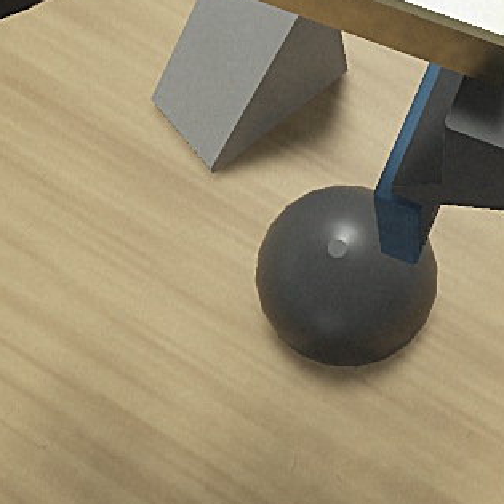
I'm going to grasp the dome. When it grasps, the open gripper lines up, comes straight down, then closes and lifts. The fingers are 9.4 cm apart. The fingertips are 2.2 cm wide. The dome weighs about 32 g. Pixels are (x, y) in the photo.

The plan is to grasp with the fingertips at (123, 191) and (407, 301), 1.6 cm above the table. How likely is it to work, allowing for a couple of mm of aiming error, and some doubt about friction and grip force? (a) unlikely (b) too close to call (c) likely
b
